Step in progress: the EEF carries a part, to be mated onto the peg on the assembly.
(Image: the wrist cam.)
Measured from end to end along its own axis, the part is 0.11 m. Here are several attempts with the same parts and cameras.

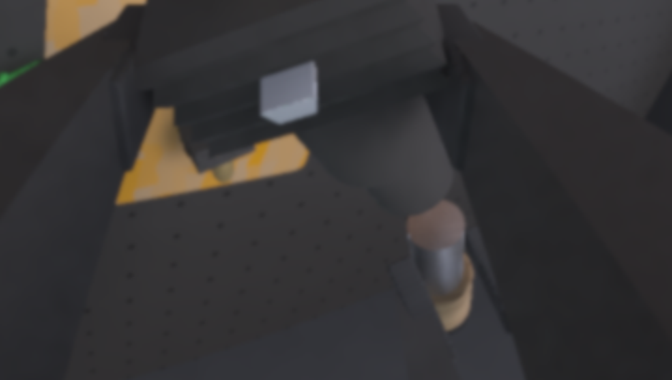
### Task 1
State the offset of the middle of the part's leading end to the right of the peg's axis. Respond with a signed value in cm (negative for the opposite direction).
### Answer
-0.50
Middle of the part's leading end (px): (412, 177)
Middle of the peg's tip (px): (435, 224)

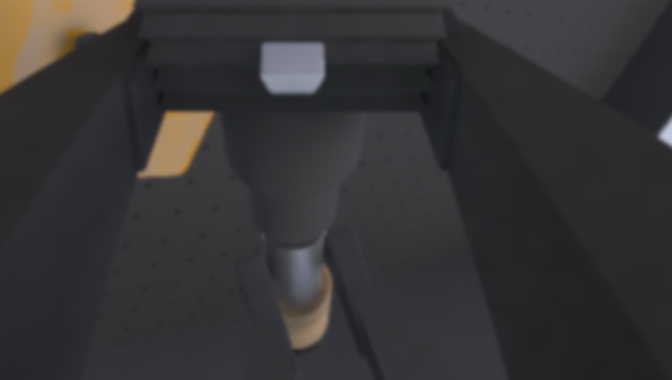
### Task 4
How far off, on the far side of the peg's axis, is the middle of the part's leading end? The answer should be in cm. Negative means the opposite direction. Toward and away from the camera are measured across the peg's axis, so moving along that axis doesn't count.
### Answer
0.00
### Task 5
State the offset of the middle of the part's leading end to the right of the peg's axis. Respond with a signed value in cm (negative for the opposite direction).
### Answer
0.00
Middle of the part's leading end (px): (293, 206)
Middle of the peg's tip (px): (293, 222)

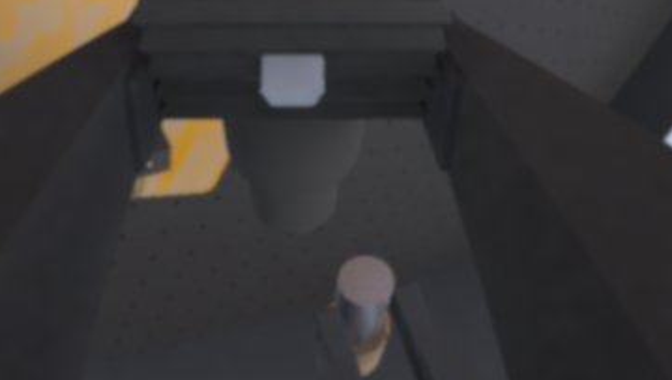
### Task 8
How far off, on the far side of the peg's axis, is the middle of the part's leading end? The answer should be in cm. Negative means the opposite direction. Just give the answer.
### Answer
0.43
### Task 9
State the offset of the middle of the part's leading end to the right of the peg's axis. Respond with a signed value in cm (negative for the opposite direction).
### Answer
-2.06
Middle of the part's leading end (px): (293, 196)
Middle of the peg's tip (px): (366, 280)

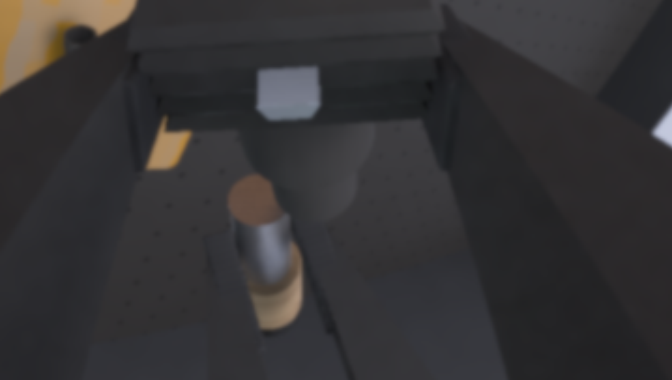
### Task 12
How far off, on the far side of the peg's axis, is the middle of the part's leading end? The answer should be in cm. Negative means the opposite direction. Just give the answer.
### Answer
-0.08
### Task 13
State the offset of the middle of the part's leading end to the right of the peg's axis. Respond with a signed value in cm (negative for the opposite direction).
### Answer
1.37
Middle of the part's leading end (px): (314, 184)
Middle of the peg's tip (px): (259, 199)

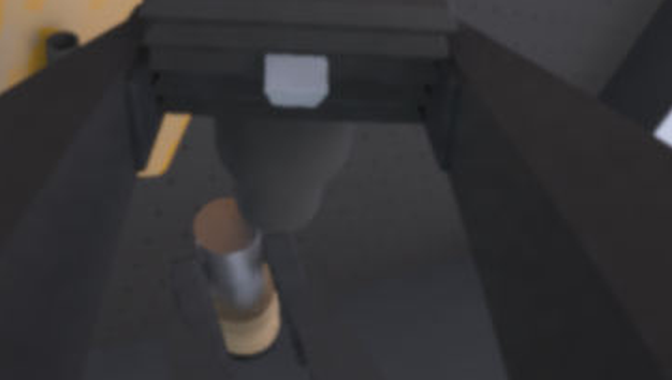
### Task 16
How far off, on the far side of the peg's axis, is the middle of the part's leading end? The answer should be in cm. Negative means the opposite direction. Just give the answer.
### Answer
0.53
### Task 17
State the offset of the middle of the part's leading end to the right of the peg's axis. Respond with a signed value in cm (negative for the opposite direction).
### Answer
1.26
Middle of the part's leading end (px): (277, 195)
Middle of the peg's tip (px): (226, 225)

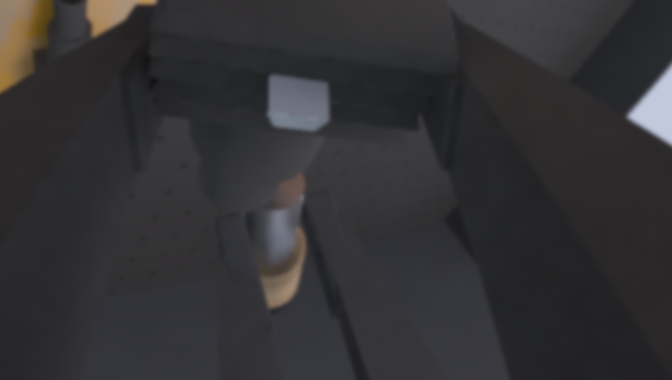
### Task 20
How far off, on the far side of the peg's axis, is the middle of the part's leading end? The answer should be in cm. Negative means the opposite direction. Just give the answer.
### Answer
-0.07
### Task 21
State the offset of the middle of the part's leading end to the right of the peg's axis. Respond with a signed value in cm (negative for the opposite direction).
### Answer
-0.87
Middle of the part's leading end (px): (238, 174)
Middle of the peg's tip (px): (273, 183)

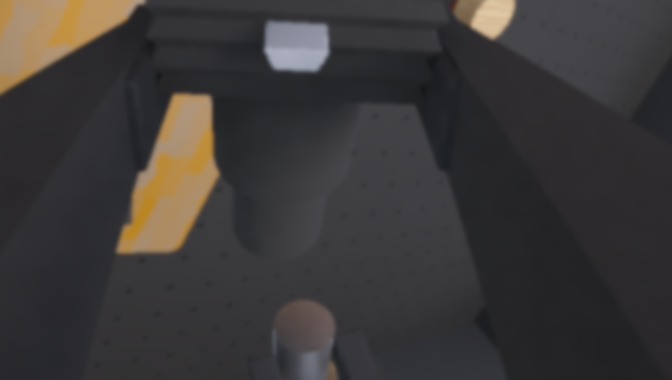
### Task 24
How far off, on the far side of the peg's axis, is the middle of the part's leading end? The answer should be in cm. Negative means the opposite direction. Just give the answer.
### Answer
1.08
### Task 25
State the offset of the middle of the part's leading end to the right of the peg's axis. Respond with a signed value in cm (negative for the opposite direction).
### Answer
-0.76
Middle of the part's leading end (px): (276, 223)
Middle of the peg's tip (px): (304, 326)

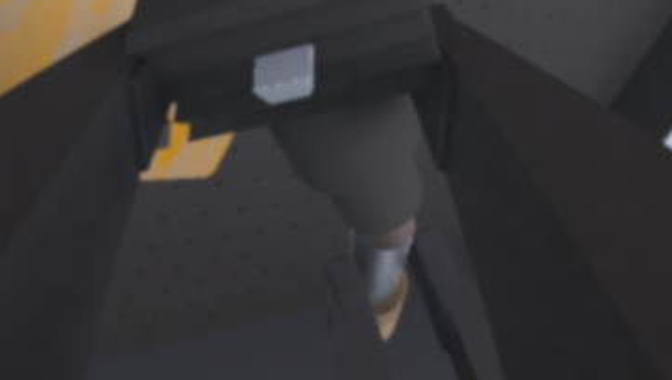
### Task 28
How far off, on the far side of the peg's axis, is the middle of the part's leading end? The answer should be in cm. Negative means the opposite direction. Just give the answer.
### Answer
-0.09
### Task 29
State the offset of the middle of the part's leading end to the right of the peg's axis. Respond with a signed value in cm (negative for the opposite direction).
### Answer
-0.22
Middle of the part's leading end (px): (380, 197)
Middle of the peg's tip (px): (383, 223)
